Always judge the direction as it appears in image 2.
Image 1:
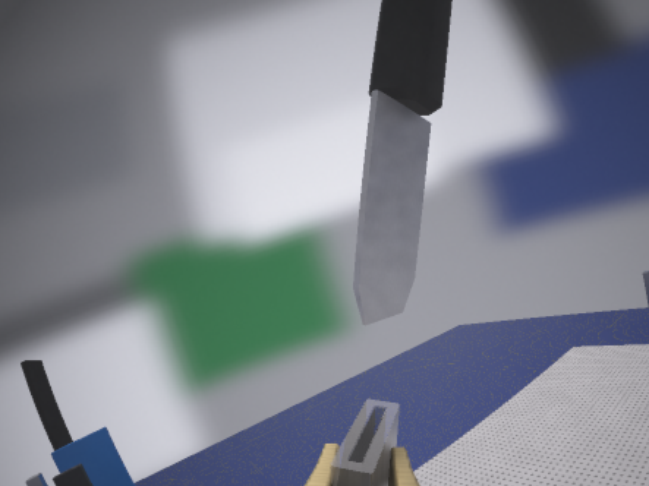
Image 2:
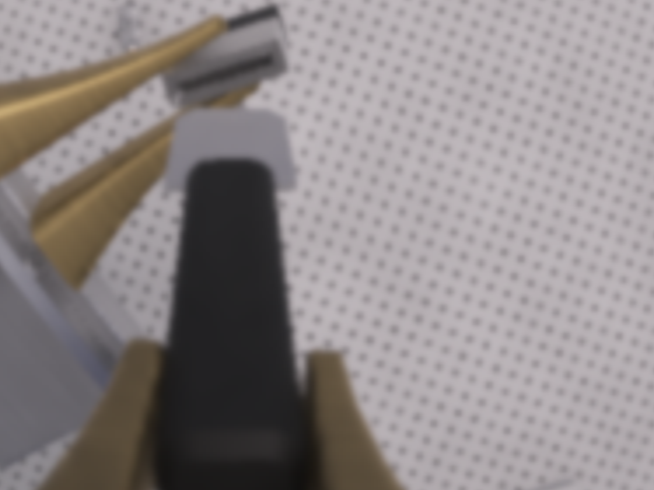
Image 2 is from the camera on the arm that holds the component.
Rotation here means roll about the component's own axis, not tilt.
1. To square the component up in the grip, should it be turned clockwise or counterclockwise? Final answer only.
clockwise
